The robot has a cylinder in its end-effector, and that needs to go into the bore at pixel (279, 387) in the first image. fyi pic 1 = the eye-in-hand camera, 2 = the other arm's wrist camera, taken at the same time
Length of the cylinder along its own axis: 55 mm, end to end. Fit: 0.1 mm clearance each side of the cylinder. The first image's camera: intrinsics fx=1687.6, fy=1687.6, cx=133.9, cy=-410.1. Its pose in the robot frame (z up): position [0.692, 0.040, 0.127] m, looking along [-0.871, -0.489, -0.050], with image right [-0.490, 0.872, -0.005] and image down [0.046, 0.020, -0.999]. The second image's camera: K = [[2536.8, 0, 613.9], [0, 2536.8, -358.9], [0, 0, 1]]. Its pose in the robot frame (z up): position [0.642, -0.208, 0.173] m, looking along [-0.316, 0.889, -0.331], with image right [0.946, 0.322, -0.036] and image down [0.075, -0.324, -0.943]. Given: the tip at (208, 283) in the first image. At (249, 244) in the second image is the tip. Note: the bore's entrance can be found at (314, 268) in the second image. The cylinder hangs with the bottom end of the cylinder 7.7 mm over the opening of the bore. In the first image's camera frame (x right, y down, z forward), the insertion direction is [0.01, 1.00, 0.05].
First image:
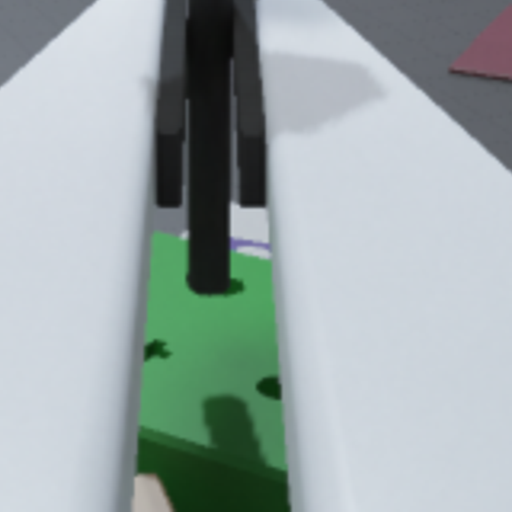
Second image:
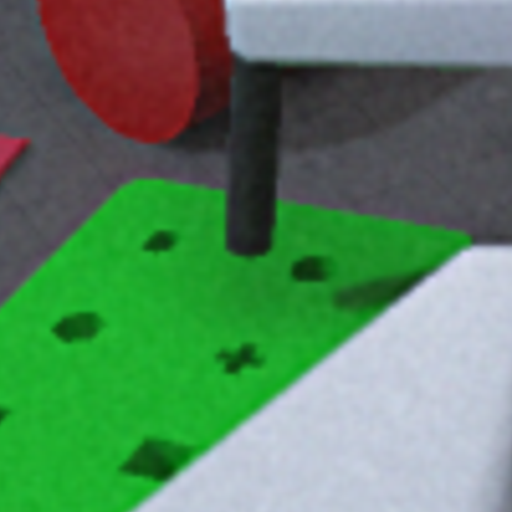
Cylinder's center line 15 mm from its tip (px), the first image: (209, 145)
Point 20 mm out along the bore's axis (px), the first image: (279, 186)
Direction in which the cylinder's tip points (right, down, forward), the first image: [0.00, 0.98, 0.17]
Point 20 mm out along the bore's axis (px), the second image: (298, 77)
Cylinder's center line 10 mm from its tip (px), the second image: (254, 144)
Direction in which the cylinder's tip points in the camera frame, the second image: [-0.09, 0.95, 0.30]
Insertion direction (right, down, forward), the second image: [0.04, 0.94, 0.33]
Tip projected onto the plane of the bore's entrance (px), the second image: (256, 318)
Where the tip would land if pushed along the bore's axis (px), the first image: (208, 358)
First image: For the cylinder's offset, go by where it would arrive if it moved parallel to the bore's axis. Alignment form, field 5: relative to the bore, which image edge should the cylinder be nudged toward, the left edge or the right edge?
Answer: Right edge
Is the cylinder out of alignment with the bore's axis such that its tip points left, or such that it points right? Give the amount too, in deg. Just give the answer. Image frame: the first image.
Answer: 0.8° left
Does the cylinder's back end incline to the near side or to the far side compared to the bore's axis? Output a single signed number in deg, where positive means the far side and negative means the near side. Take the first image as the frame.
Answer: -7.1
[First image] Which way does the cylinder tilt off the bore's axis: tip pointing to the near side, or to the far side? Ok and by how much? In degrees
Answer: 7.1° to the far side
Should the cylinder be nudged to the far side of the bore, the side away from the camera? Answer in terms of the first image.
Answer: No
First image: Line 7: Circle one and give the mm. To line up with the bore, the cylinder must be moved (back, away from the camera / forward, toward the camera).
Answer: Forward, toward the camera, 5 mm
